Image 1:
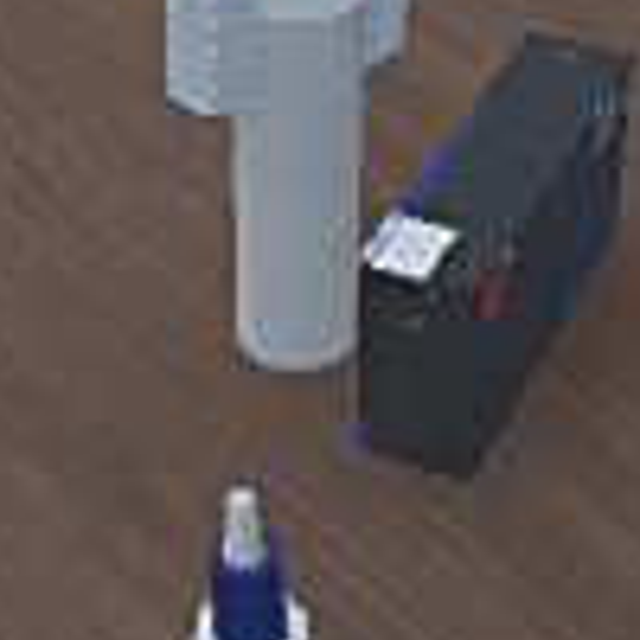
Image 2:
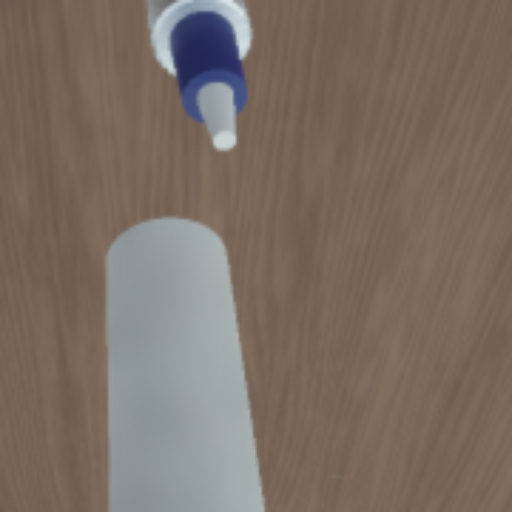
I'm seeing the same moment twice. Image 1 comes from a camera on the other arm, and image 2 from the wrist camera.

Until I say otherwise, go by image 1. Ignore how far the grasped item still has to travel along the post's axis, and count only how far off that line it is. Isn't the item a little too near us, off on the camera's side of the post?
No
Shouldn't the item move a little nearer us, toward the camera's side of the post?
Yes
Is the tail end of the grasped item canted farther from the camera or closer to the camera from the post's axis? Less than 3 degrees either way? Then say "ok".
ok
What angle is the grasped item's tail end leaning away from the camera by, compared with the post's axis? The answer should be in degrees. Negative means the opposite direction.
1
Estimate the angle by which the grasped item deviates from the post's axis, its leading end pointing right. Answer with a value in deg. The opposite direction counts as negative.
-1
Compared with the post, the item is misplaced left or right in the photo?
Right
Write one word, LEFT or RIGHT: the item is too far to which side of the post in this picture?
RIGHT
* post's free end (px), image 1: x=240, y=497
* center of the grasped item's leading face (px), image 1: x=296, y=333
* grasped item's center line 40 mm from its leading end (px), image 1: x=297, y=69
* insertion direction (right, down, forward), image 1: [-0.05, 0.75, 0.66]
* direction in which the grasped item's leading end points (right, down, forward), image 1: [-0.07, 0.76, 0.64]
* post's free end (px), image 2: x=224, y=140
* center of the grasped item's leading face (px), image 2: x=166, y=260
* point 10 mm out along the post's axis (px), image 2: x=234, y=185
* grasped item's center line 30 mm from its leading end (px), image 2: x=183, y=467
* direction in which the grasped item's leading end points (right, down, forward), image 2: [-0.08, -0.69, 0.72]
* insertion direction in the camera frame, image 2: [-0.12, -0.68, 0.72]
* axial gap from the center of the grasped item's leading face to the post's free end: 23 mm
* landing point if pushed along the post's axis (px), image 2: x=151, y=147
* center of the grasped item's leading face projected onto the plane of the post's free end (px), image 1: x=301, y=461
